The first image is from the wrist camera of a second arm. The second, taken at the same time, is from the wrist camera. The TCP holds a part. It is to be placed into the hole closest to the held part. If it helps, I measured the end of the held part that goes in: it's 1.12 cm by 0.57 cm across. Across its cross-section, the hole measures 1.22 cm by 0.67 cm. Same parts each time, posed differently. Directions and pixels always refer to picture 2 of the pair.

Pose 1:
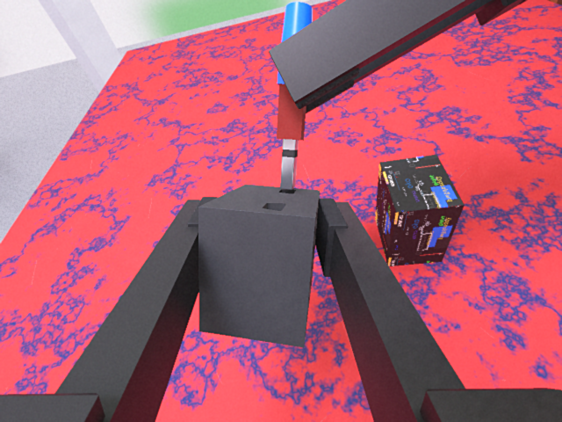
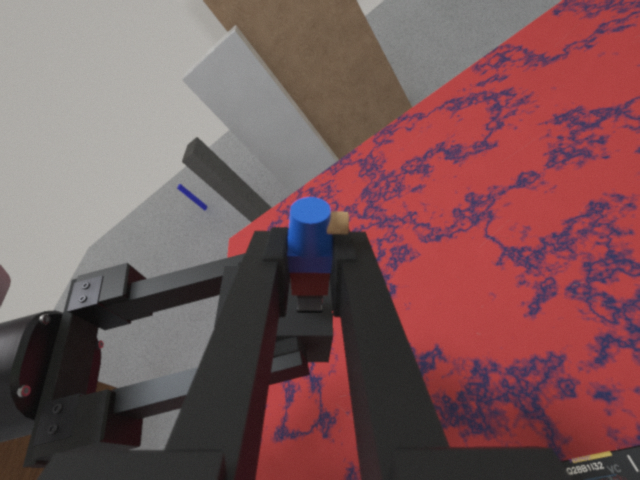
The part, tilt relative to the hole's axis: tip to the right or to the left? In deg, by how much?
0°
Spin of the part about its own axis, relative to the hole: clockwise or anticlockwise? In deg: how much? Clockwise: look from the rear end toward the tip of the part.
0°
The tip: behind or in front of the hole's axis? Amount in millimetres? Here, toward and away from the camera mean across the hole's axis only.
0.0 mm
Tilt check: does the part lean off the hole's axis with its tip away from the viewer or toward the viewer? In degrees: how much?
0°
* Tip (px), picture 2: (309, 305)
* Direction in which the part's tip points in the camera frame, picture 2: [-0.03, 0.57, 0.82]

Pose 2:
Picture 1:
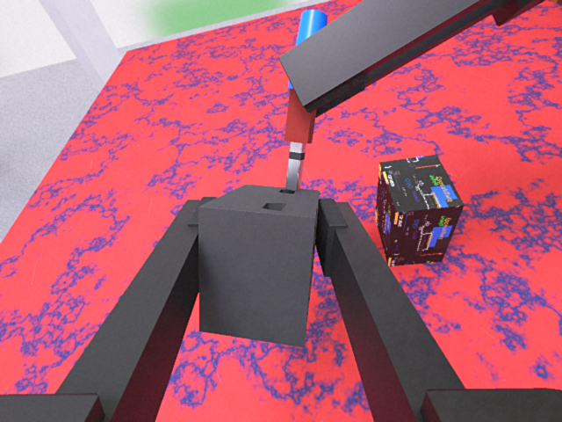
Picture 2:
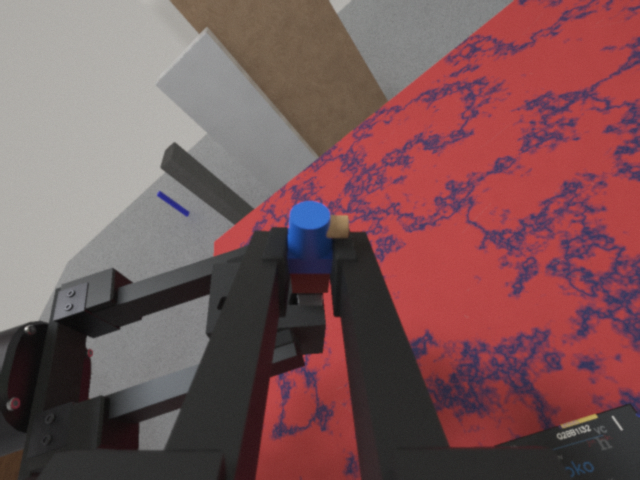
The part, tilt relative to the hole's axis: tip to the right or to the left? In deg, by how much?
0°
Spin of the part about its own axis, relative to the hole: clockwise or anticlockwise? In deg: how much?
Clockwise, 4°
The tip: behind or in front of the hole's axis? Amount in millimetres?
In front, 1.5 mm
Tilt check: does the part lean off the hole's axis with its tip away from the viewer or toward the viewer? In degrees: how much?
Away, 3°
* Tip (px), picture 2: (310, 300)
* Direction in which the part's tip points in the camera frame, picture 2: [-0.02, 0.52, 0.85]

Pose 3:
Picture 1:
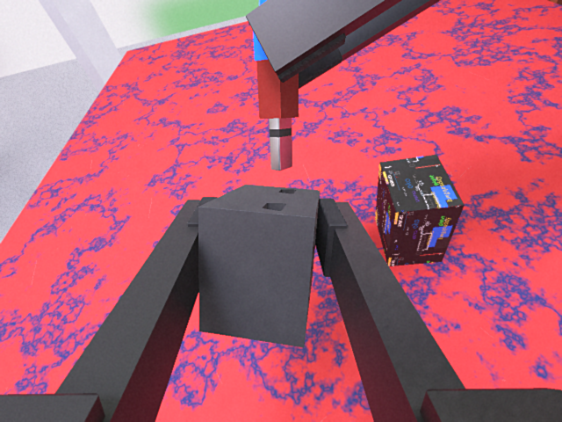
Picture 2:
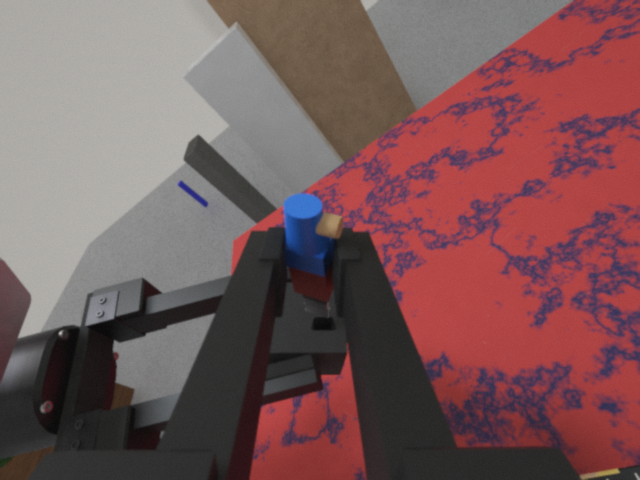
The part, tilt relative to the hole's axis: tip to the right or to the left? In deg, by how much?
Right, 6°
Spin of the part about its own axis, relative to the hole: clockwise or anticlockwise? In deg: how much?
Clockwise, 21°
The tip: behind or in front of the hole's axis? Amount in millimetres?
Behind, 2.8 mm
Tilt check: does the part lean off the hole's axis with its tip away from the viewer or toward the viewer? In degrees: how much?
Toward, 4°
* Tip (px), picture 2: (318, 309)
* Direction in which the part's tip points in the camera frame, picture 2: [0.07, 0.62, 0.78]
